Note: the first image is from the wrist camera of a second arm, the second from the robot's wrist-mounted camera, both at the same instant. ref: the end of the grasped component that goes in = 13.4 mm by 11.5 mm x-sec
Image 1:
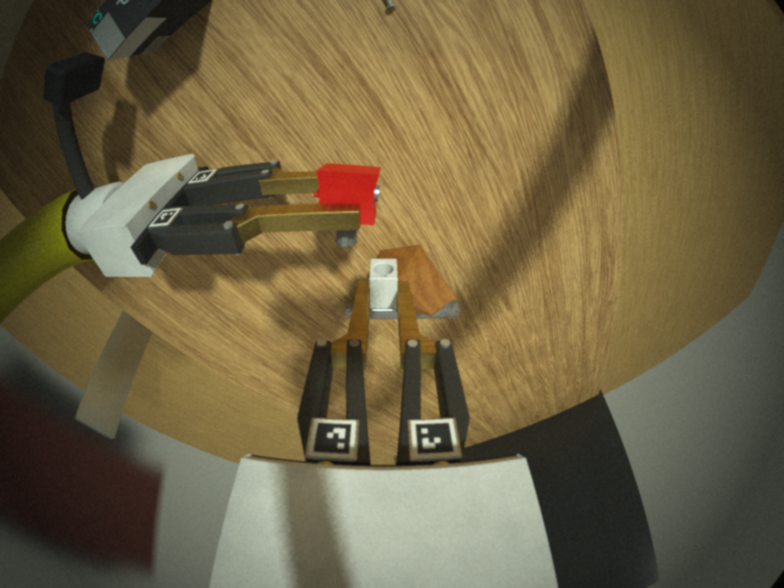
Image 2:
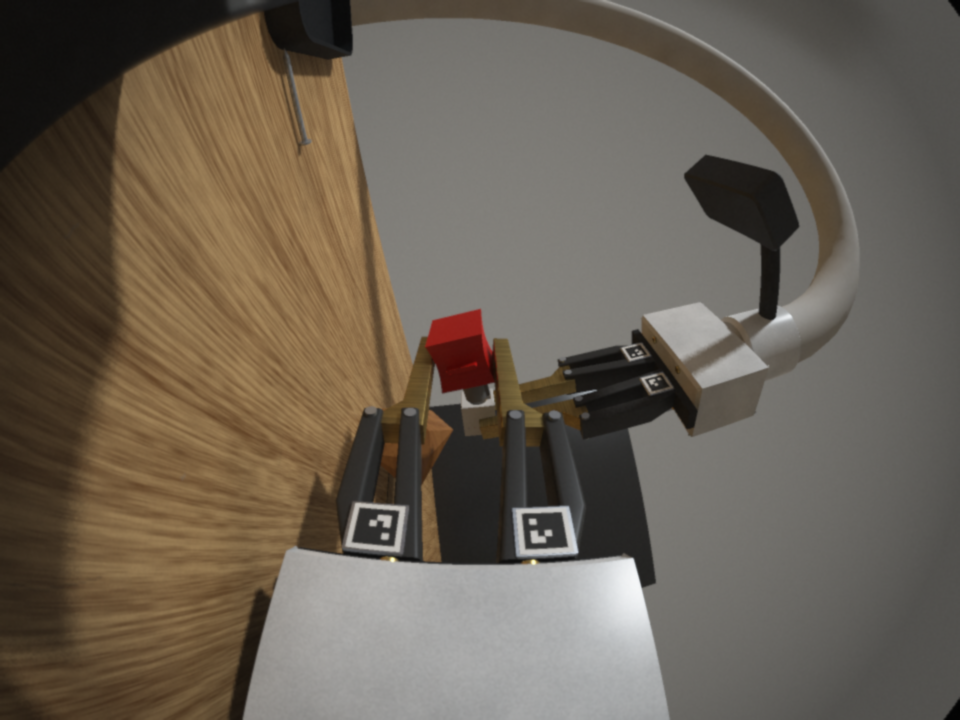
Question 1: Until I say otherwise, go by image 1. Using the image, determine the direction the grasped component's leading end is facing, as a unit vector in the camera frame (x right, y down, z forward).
[-0.10, 0.84, 0.53]
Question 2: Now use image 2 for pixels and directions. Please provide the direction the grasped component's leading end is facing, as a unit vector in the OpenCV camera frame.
[0.26, 0.85, 0.46]
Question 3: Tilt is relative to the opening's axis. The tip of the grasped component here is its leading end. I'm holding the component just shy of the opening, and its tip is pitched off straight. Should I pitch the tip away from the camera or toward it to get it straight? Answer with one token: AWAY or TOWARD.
AWAY
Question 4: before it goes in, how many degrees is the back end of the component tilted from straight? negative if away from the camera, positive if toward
-6°
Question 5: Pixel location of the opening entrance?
(477, 397)
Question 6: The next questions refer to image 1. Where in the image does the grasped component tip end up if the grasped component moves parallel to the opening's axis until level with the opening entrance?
(348, 268)
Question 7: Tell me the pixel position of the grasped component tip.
(346, 242)
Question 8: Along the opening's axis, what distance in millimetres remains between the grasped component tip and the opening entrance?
18.6 mm
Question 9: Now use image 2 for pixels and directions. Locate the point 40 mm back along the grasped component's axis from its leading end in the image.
(456, 330)
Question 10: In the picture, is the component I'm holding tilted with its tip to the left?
No
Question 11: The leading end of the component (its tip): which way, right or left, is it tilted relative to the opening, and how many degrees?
Right, 9°
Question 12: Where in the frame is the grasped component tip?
(476, 396)
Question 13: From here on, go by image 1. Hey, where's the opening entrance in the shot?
(383, 268)
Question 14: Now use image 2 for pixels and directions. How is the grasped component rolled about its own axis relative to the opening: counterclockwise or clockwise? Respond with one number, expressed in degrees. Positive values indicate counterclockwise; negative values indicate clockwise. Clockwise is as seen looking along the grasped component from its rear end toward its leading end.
-2
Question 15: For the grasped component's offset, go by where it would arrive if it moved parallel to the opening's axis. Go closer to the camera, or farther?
Farther.
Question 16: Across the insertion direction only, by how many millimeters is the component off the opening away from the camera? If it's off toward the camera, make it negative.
-21.1 mm
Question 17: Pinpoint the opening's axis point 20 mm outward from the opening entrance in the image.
(474, 371)
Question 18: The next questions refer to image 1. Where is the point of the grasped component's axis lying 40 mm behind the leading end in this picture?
(350, 172)
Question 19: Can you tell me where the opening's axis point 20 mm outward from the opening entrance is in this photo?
(383, 239)
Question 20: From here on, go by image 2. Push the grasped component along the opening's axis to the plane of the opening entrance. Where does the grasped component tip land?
(479, 421)
